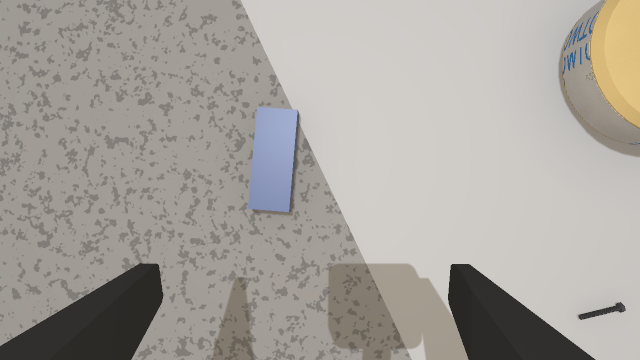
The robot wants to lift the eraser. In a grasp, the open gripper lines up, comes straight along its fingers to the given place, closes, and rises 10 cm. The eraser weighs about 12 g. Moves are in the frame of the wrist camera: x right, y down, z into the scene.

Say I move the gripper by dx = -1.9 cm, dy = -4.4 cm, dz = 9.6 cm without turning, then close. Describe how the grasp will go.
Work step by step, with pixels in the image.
Open fingertips: (191, 159) and (360, 158)
Their height above the table: 1.0 cm
Way in: clear.
The fingers overlap it by 0.5 cm from their tips.
Width at the pads: 2.2 cm
Once gripped, the pads press on it head-on.
Weight: about 12 g
Center of mass: (274, 160)
The pads can hold that.
Answer: It's held firmly, and lifts cleanly.
